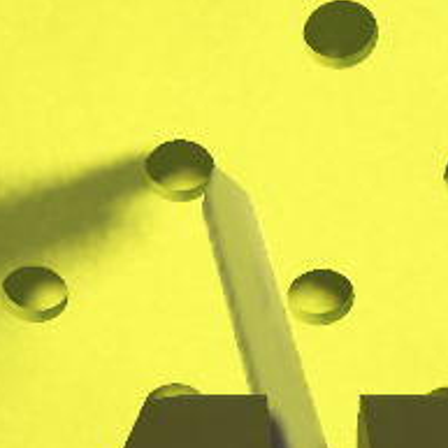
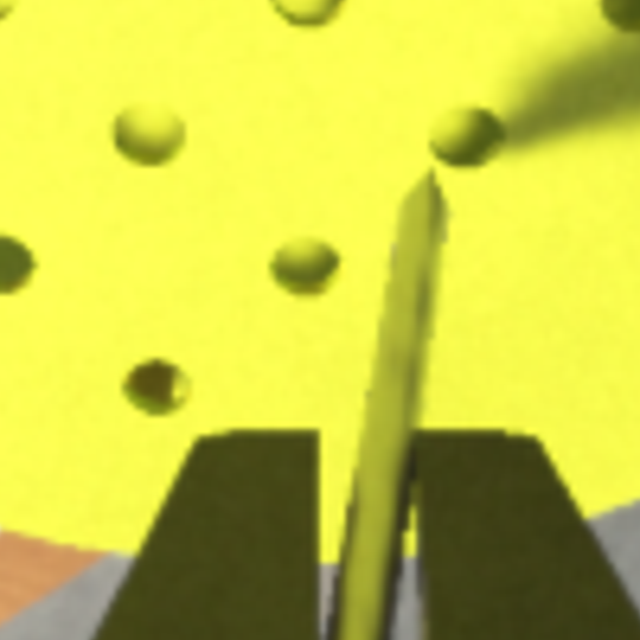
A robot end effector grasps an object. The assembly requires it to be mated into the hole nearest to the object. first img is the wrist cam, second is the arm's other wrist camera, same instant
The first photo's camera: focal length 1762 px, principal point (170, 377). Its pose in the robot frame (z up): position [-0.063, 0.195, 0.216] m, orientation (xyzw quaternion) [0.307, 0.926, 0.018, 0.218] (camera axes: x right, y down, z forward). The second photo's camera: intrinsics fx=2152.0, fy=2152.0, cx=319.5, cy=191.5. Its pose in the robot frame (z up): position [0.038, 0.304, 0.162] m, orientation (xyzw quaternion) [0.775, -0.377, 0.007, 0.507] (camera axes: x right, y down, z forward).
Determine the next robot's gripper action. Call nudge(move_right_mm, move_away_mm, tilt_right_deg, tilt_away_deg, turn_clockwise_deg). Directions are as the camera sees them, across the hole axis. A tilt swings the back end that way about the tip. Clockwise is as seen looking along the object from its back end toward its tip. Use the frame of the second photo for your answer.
nudge(3.0, -1.2, 7, 1, 0)
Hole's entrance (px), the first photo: (179, 171)
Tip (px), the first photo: (215, 168)
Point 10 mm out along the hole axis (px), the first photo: (180, 236)
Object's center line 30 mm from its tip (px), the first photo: (279, 393)
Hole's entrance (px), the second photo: (466, 138)
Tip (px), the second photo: (430, 170)
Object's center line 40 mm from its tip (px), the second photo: (378, 510)
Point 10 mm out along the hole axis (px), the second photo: (474, 207)
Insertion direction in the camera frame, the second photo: [0.00, -0.53, 0.85]
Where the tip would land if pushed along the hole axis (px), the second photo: (428, 154)
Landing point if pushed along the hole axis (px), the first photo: (215, 154)
